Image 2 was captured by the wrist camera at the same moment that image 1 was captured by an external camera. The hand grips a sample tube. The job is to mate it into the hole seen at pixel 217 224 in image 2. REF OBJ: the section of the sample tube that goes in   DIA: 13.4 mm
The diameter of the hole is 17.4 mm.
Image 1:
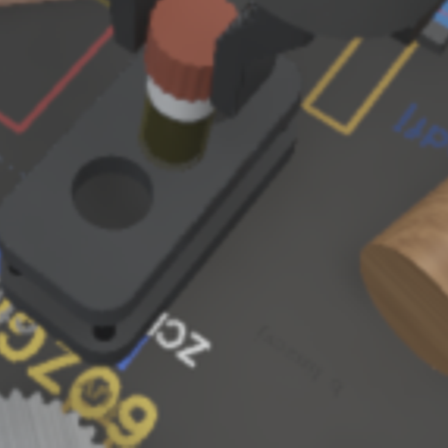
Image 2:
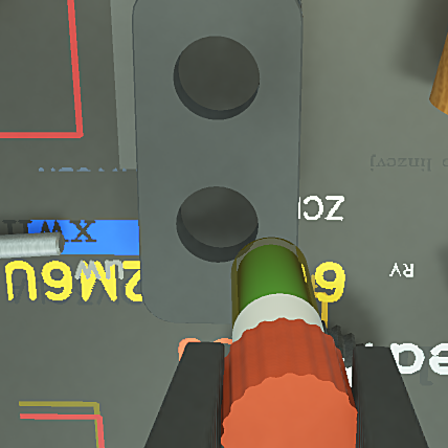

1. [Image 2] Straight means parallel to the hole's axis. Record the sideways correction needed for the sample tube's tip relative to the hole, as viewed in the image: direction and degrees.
Right, 5°

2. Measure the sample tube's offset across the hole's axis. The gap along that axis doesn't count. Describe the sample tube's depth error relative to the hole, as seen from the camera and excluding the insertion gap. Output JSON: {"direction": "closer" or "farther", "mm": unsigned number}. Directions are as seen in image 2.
{"direction": "closer", "mm": 6}

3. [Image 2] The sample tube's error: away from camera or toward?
Toward the camera.

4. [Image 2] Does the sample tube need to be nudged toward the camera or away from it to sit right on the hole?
Away from it

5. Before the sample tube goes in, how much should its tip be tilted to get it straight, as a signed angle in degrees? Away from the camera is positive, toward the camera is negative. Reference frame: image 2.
-2°

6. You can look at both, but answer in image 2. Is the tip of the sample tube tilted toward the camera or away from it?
away

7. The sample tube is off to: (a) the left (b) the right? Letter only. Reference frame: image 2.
b
